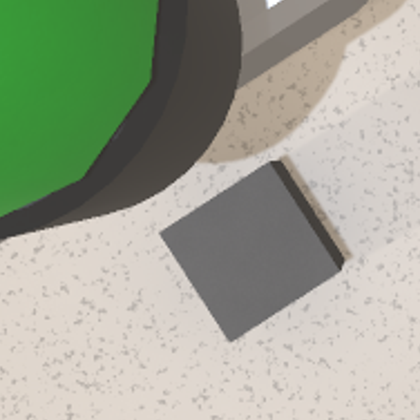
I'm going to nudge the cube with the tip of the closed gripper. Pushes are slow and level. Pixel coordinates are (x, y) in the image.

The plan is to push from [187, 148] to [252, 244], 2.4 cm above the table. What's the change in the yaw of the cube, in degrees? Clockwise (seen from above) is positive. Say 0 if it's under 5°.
0

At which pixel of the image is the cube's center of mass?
[256, 246]

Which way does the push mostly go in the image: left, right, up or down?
down
